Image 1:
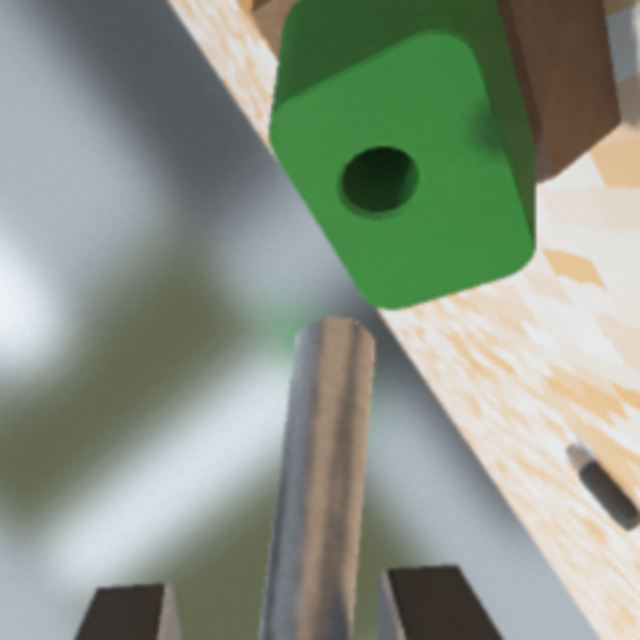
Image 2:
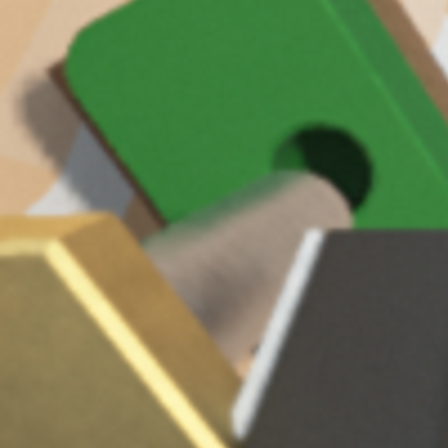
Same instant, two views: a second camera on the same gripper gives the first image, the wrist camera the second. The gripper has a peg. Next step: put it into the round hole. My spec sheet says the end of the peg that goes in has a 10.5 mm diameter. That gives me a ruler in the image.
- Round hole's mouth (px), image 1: (379, 184)
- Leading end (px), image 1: (335, 338)
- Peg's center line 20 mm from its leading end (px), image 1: (321, 474)
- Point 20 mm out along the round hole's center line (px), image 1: (371, 299)
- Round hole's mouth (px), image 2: (320, 175)
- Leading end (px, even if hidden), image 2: (294, 225)
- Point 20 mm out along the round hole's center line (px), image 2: (266, 210)
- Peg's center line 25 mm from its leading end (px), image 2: (201, 294)
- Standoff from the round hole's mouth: 27 mm
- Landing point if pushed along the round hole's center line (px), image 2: (360, 176)
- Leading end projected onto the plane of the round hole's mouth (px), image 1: (349, 182)

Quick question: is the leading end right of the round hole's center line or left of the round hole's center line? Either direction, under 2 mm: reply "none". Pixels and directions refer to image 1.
Left

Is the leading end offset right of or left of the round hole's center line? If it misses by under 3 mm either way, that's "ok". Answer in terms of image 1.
Left

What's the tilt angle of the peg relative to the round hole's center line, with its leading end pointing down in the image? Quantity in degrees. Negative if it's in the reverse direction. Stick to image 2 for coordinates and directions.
0
